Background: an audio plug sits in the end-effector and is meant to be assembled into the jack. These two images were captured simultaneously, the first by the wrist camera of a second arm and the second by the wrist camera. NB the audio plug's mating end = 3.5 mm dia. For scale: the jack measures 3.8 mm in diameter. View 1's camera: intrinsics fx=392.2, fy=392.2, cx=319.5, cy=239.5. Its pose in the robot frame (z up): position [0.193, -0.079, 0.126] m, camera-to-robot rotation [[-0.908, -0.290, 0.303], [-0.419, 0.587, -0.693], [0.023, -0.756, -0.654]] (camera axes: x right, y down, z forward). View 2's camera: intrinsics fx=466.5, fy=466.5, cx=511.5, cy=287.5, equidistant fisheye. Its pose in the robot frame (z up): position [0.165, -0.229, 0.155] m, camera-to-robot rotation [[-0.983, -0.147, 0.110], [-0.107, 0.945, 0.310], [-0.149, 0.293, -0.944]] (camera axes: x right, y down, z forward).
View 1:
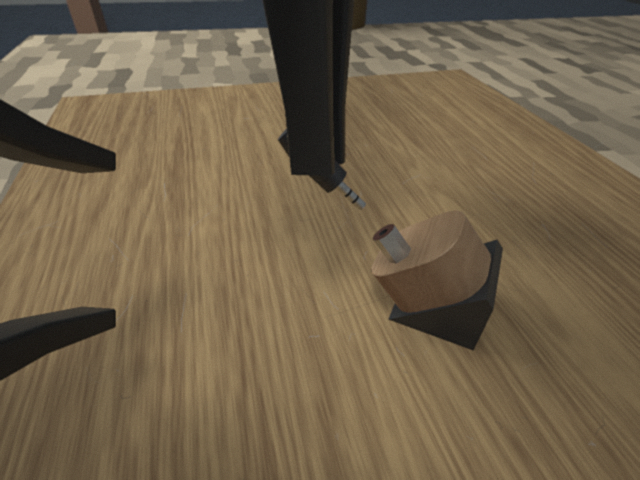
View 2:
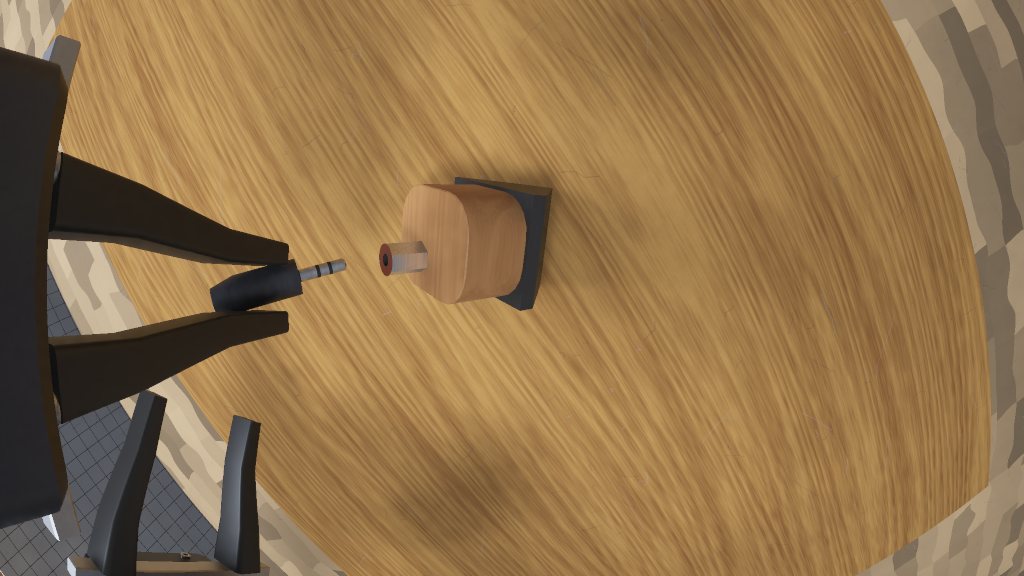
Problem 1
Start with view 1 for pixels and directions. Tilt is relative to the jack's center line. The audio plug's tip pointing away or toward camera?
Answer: away

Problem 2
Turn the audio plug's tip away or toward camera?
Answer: toward

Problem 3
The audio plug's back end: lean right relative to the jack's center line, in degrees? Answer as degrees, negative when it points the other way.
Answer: -10
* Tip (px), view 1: (363, 207)
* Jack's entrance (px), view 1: (383, 232)
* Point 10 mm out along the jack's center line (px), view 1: (368, 211)
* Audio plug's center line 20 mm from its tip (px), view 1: (324, 170)
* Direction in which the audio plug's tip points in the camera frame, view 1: [0.71, 0.61, 0.34]
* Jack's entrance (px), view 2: (385, 259)
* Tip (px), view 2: (345, 263)
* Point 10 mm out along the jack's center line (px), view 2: (353, 263)
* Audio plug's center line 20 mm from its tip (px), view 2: (277, 282)
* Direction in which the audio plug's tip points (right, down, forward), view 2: [0.83, -0.26, 0.50]
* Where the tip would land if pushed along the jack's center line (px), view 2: (384, 259)
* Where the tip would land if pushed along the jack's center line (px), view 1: (382, 232)
